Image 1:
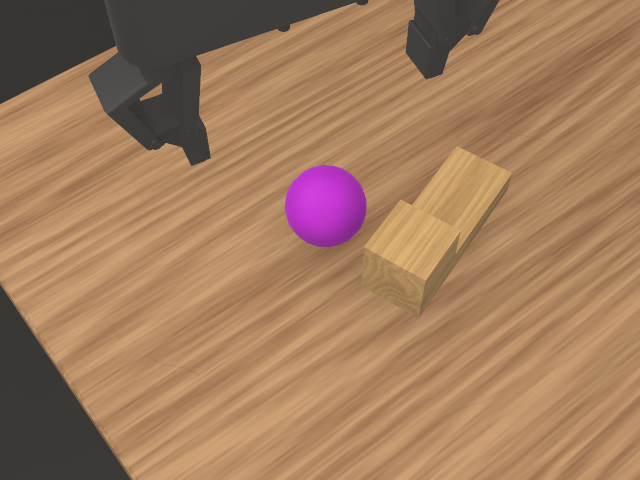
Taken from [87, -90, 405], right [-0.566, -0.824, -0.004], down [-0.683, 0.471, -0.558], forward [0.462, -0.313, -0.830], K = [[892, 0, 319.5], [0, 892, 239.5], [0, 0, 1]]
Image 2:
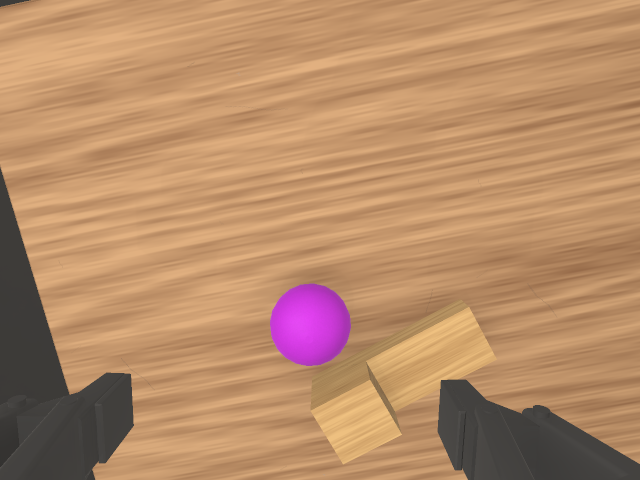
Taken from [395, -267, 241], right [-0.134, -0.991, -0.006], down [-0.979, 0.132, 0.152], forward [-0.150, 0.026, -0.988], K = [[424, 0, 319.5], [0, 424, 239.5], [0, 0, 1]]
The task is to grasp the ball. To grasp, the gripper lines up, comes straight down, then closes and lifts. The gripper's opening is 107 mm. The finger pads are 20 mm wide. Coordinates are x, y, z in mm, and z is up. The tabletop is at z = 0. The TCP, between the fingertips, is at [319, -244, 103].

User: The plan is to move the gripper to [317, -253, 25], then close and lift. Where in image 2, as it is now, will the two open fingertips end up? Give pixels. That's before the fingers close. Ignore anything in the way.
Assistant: [215, 323] and [416, 327]

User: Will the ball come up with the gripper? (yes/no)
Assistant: yes

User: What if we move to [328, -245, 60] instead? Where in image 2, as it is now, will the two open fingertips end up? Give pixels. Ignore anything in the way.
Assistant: [175, 329] and [414, 334]

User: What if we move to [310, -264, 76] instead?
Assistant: [213, 380] and [471, 385]

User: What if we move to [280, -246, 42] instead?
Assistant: [205, 407] and [416, 411]

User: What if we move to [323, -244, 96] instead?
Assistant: [139, 378] and [432, 384]

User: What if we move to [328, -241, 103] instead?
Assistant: [120, 376] and [428, 382]

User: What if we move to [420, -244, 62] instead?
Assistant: [127, 120] and [388, 124]

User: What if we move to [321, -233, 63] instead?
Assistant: [147, 351] and [389, 356]
